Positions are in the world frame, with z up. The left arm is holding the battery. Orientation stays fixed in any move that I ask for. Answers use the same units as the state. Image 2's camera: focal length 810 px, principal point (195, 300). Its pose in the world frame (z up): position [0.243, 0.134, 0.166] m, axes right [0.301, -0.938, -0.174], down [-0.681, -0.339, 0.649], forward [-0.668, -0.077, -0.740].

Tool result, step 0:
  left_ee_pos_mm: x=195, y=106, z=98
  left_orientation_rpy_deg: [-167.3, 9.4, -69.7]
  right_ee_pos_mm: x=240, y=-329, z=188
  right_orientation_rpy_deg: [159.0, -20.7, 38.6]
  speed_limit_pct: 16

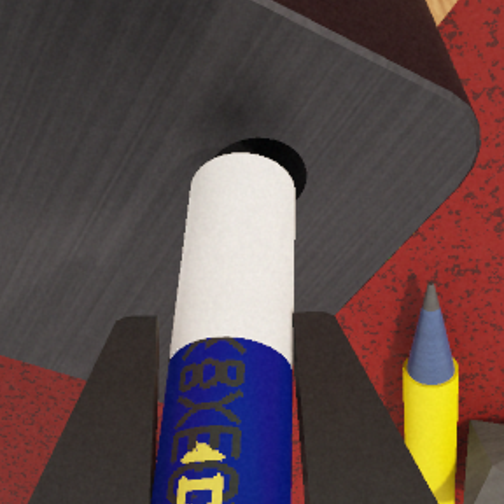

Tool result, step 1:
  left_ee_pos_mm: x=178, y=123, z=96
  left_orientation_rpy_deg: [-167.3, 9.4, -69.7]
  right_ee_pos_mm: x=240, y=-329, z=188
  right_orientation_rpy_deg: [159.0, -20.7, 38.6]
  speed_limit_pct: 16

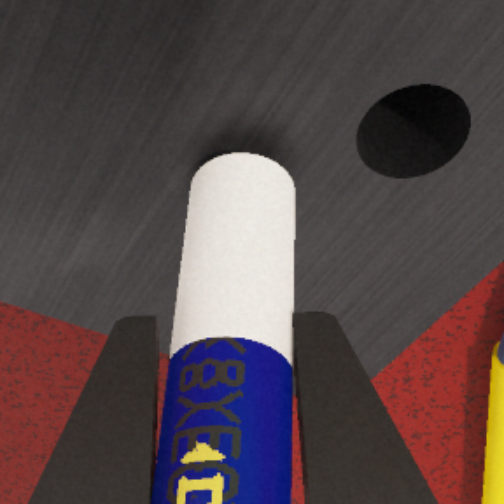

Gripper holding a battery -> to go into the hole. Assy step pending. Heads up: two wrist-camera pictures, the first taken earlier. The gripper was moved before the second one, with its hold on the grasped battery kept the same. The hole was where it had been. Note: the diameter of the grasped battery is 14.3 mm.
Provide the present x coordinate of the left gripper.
178
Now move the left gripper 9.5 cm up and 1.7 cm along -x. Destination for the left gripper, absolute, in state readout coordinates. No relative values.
x=161, y=123, z=191
